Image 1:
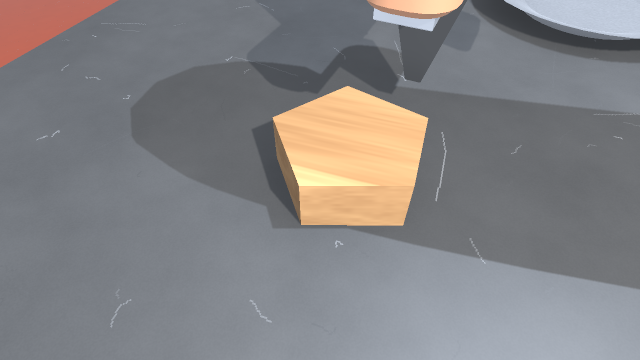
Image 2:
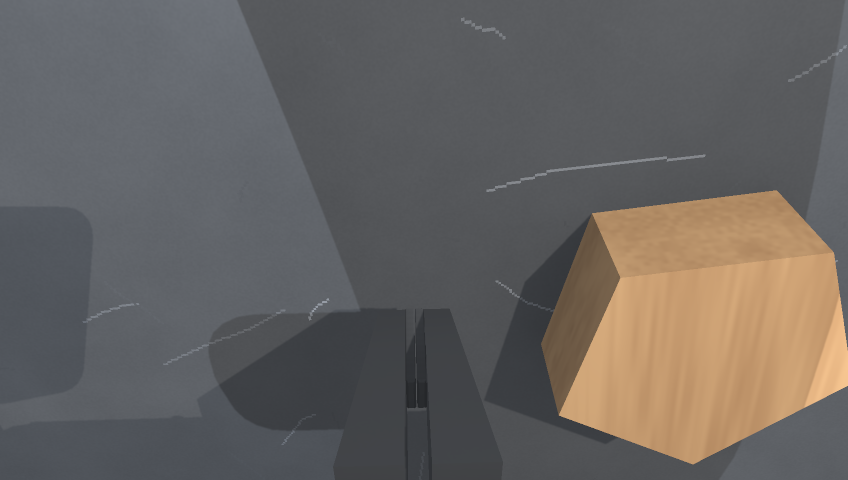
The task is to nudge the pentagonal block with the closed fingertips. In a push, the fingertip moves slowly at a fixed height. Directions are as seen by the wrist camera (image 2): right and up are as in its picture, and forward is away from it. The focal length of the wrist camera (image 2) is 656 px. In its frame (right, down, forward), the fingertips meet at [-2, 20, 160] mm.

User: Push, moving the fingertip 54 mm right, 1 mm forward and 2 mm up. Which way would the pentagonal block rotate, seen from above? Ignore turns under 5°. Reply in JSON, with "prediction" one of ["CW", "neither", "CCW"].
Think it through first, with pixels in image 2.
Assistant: The push goes from [414, 321] to [634, 314].
In image 2, it goes mostly right.
The center of mass is at [690, 329]. Projected to the push's height, it's at [699, 348].
The push's line passes above the center of mass.
Pushing right, above the center of mass, turns it clockwise.
Answer: {"prediction": "CW"}

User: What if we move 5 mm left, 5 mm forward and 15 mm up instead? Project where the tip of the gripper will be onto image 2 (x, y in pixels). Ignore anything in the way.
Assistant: [394, 259]
